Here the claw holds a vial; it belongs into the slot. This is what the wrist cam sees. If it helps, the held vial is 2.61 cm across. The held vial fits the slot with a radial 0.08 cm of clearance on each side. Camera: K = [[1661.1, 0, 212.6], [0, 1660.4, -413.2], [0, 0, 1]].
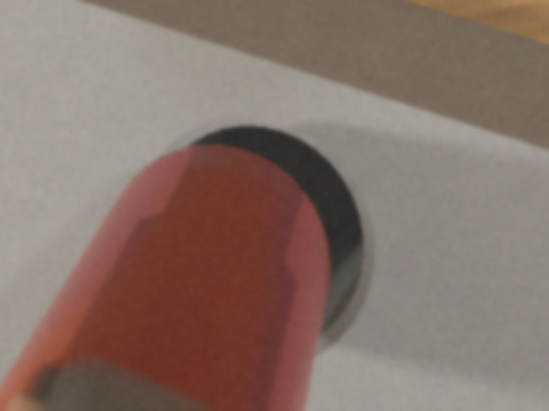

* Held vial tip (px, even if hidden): (216, 258)
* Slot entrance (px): (251, 242)
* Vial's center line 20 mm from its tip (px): (190, 324)
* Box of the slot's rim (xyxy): [145, 128, 361, 357]
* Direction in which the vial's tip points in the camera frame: [0.13, 0.06, 0.99]
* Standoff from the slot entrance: 16.5 mm
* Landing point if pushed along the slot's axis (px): (246, 215)
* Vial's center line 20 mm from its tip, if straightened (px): (171, 320)

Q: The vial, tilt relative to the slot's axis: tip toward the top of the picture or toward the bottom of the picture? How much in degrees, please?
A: 1° up

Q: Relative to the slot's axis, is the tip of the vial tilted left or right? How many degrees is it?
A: 6° left

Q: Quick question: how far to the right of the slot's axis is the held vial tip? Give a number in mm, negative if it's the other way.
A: -0.7

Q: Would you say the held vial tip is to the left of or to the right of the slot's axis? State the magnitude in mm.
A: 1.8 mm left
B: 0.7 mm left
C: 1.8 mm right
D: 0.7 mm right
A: B

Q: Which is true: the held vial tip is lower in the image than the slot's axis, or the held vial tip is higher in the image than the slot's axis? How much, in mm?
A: 3.1 mm higher
